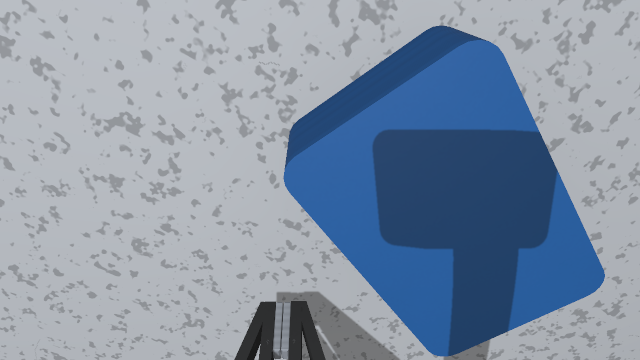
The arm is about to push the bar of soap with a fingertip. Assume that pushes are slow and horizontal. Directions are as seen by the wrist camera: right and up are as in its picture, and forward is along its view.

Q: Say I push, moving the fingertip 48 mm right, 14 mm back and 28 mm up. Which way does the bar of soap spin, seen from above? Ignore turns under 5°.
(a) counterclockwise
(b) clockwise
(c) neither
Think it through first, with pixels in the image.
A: The push goes from (284, 306) to (453, 219).
In the image, it goes mostly right.
The center of mass is at (443, 208).
The push's line passes below the center of mass.
Pushing right, below the center of mass, turns it counterclockwise.
Answer: a
